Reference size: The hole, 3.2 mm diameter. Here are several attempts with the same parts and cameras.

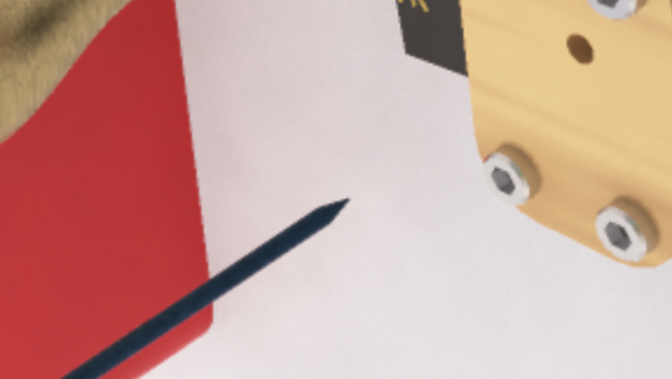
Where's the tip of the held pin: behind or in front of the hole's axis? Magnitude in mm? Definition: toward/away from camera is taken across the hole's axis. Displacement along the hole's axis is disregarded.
Behind, 1 mm
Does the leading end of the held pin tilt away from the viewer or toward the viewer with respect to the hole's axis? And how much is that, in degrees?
Toward, 1 degree
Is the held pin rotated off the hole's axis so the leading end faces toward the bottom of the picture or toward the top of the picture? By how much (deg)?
0 degrees
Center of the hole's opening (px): (580, 49)

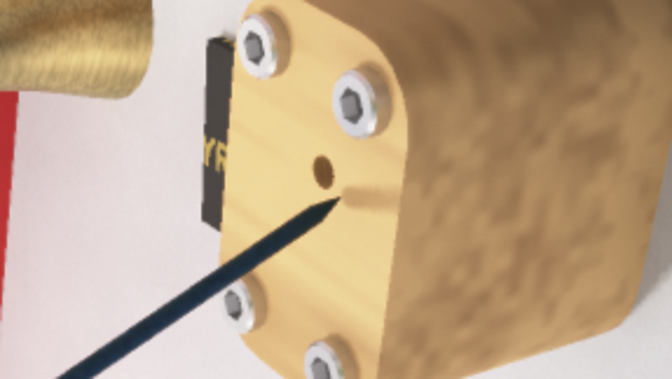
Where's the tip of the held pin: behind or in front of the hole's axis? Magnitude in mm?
In front, 2 mm
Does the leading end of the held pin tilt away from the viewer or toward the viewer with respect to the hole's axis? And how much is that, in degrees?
Toward, 4 degrees
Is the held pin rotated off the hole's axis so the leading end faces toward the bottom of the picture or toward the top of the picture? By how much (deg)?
Up, 17 degrees
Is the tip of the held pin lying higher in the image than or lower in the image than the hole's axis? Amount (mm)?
Lower, 3 mm
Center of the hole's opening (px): (323, 172)

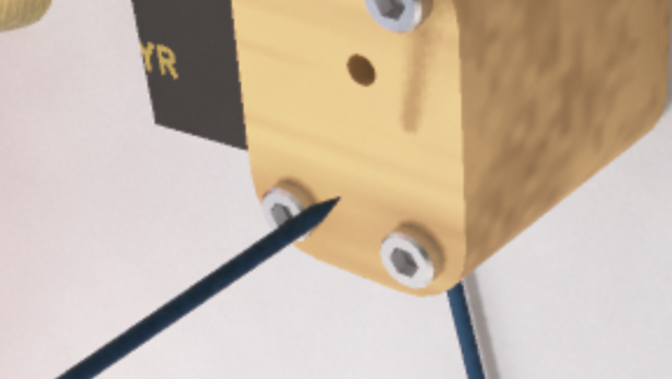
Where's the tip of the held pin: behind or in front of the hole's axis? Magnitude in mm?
Behind, 3 mm
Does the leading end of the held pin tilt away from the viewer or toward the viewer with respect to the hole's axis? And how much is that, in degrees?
Toward, 9 degrees
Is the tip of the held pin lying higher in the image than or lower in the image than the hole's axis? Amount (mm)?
Lower, 8 mm
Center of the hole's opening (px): (361, 70)

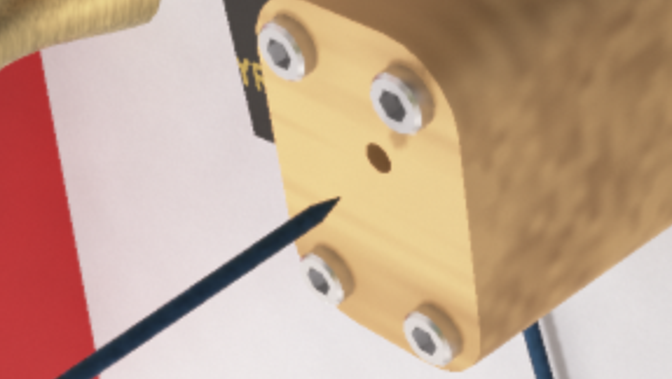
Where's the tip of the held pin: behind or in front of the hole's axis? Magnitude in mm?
In front, 1 mm
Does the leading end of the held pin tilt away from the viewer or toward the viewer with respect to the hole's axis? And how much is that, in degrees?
0 degrees
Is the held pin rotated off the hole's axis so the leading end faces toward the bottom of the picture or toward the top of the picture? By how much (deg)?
0 degrees
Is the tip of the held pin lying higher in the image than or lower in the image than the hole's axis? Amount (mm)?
Lower, 1 mm
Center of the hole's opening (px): (378, 158)

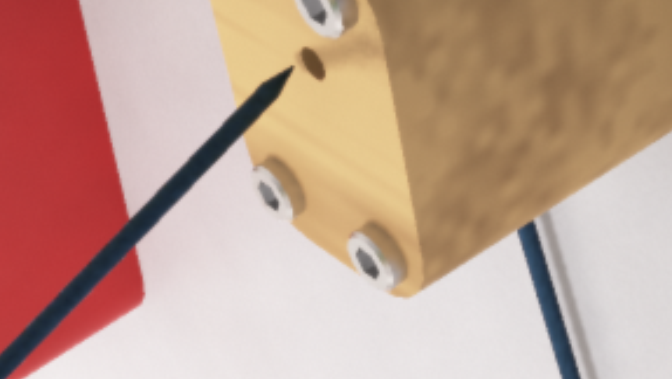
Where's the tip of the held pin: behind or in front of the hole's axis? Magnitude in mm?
Behind, 3 mm
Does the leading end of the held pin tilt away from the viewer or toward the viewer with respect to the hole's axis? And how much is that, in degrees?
Toward, 5 degrees
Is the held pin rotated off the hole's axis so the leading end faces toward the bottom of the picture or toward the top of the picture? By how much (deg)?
Up, 14 degrees
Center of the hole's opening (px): (313, 63)

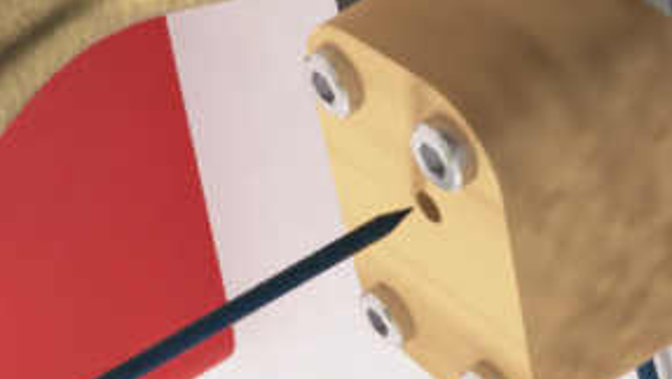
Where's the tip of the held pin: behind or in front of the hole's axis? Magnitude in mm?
Behind, 2 mm
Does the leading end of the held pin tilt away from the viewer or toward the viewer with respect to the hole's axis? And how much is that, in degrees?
Toward, 6 degrees
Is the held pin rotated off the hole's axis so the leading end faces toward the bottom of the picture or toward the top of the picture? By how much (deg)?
Down, 2 degrees
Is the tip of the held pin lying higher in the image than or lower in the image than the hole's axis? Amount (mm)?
Higher, 1 mm
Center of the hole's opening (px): (428, 207)

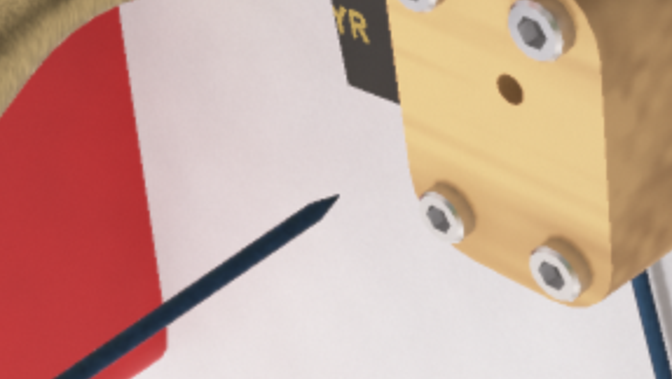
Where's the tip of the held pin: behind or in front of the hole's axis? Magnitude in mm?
Behind, 3 mm
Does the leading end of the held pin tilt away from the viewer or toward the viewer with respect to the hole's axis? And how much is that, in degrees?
0 degrees
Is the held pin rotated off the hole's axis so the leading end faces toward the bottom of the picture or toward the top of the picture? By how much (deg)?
0 degrees
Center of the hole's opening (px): (510, 89)

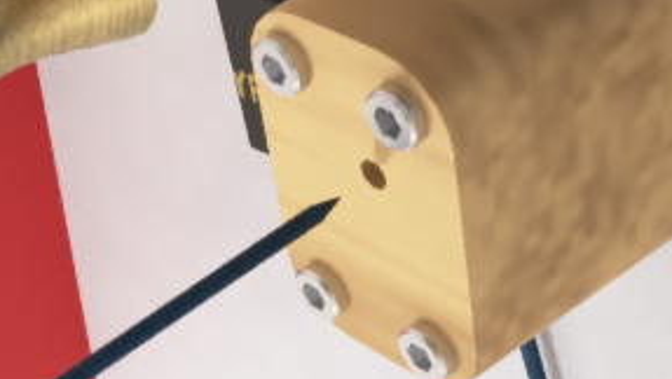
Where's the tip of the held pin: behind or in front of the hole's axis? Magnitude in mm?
0 mm
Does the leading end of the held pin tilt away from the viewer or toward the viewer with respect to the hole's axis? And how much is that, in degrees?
0 degrees
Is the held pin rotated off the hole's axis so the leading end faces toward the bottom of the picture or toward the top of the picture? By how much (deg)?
0 degrees
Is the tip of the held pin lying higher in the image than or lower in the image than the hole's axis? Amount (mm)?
0 mm
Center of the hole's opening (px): (373, 174)
